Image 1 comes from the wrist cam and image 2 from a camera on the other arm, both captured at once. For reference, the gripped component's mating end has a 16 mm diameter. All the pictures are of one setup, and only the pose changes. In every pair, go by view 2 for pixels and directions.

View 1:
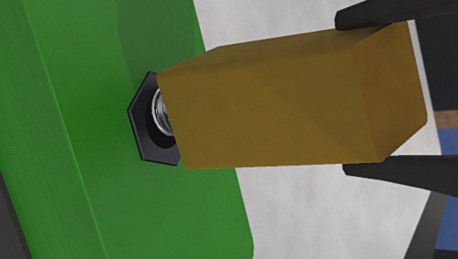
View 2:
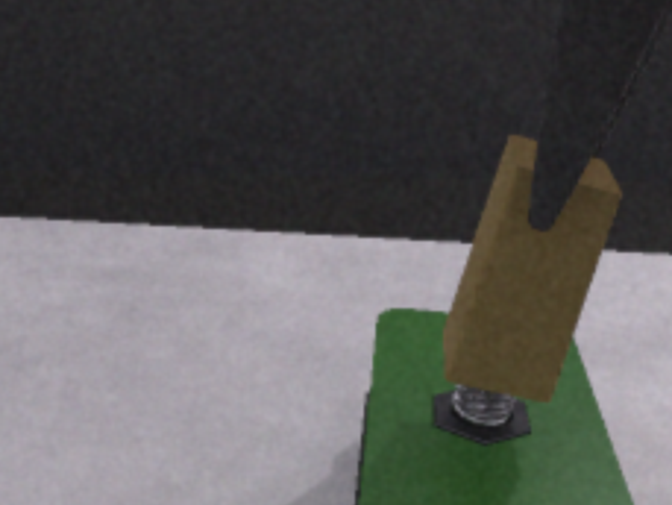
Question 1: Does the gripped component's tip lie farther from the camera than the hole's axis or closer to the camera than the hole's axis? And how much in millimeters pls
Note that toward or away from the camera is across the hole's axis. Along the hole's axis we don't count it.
Closer, 2.8 mm

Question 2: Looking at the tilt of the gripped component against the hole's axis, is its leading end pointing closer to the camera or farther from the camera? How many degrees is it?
Farther, 2°

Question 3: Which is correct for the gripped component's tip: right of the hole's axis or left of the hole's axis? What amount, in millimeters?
Left, 0.5 mm

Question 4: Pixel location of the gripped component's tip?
[480, 408]

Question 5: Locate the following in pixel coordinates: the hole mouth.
[481, 411]

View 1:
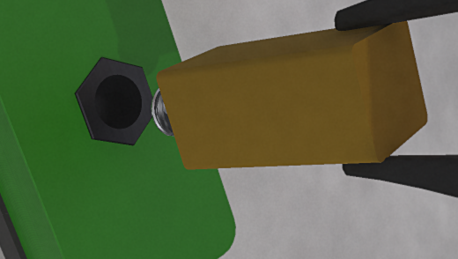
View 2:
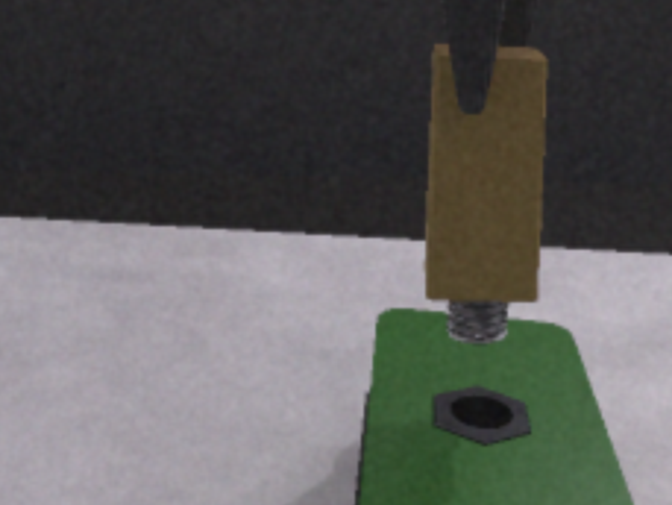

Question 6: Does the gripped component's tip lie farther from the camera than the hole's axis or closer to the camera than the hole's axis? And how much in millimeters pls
Farther, 4.8 mm

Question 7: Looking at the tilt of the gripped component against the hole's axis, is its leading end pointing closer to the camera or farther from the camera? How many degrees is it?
Closer, 1°

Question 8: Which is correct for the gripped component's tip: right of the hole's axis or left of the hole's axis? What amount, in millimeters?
Left, 4.3 mm

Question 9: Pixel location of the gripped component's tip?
[476, 333]

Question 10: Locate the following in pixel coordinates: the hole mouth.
[481, 411]

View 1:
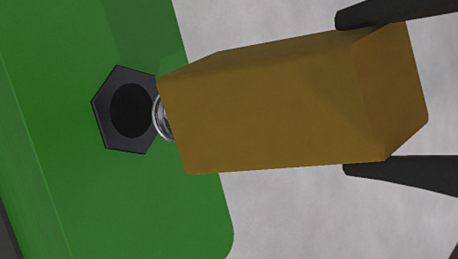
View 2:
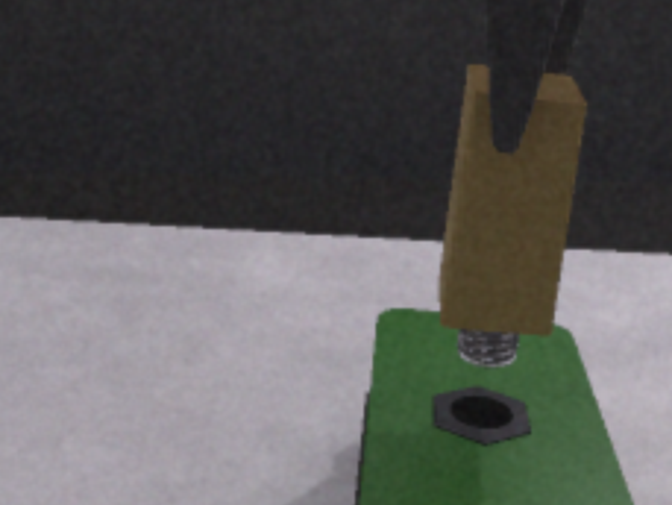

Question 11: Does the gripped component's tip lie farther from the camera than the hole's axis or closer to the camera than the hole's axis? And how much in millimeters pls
Farther, 2.0 mm

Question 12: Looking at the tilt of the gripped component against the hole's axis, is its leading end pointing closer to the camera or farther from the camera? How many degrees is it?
Farther, 4°

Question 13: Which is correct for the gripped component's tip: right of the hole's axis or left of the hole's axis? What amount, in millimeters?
Left, 1.1 mm

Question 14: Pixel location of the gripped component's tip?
[486, 353]

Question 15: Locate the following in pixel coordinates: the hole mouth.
[481, 411]
